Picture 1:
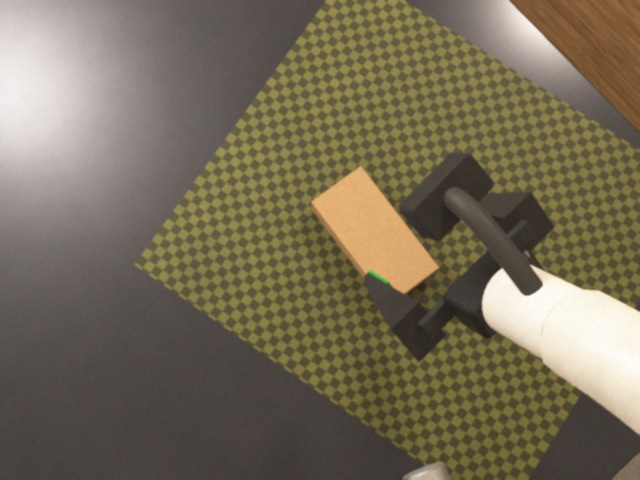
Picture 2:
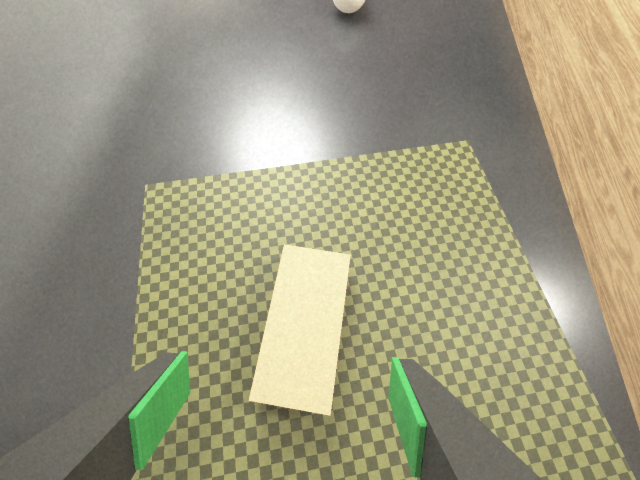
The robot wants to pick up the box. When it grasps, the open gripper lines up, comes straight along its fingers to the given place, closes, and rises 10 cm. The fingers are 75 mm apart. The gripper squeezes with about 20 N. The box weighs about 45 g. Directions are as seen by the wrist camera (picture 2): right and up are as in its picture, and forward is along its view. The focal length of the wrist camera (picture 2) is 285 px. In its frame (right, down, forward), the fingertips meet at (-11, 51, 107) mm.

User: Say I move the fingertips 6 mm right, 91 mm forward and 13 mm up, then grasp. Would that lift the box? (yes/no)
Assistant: no

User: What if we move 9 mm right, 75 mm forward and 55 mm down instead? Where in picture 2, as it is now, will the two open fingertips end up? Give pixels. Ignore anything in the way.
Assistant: (258, 404) and (375, 407)

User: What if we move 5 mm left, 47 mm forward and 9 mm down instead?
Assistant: (219, 347) and (358, 351)

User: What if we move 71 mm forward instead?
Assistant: (241, 319) and (361, 322)
